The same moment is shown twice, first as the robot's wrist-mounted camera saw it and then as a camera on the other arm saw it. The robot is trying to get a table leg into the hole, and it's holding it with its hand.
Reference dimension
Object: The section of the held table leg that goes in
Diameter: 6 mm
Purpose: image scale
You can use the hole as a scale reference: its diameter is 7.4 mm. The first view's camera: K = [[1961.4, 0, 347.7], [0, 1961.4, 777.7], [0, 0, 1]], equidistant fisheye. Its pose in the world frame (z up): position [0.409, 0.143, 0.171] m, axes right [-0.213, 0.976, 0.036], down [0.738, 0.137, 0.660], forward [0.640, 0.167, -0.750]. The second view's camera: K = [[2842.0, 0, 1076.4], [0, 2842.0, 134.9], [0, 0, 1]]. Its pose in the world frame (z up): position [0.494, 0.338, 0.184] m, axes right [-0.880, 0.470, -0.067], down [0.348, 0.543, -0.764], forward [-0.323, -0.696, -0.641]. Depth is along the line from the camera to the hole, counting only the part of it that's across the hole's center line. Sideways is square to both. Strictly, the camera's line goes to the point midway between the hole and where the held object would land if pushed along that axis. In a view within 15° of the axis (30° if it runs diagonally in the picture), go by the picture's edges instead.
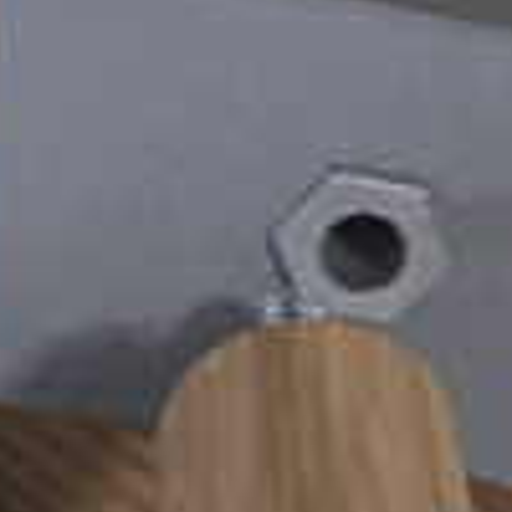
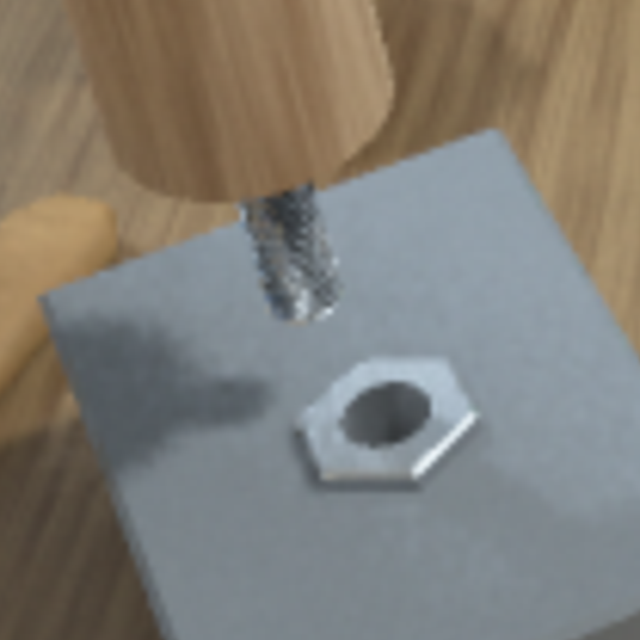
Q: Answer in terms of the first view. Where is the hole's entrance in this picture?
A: (363, 253)

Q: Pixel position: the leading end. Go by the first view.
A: (290, 322)

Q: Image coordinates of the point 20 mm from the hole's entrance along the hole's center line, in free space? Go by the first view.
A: (374, 371)

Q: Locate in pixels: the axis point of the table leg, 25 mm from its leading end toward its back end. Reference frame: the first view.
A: (310, 488)

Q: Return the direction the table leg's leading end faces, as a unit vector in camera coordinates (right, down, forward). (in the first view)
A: [-0.08, -0.65, 0.76]

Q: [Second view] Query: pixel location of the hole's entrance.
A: (385, 414)

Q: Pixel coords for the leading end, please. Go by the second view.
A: (305, 300)

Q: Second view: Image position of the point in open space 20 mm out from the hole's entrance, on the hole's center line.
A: (326, 229)

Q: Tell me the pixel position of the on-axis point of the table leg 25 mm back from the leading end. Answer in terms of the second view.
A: (236, 57)

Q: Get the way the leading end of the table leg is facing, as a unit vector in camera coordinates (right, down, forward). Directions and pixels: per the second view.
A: [0.03, 0.75, 0.66]

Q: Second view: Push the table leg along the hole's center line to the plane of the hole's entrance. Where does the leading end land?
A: (333, 384)

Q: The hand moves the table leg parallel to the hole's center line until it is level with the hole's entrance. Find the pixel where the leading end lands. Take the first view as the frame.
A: (289, 269)

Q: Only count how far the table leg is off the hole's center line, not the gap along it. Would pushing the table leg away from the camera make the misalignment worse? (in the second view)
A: Yes

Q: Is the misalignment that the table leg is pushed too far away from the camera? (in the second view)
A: Yes

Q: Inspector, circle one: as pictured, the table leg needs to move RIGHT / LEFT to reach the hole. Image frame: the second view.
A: Right

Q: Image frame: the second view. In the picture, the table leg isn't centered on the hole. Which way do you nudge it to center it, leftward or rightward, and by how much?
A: Rightward, 3.1 mm

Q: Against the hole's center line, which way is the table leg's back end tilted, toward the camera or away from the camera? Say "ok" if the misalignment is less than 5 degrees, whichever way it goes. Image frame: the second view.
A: ok

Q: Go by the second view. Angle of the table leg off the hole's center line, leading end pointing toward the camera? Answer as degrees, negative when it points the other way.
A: -2.0
